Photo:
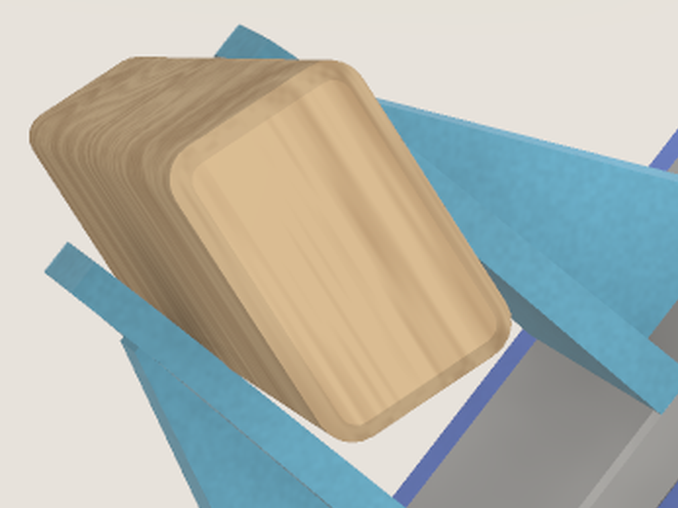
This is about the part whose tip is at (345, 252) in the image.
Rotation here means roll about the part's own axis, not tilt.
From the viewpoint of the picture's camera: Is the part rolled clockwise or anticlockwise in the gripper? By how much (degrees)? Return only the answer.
Clockwise, 19°
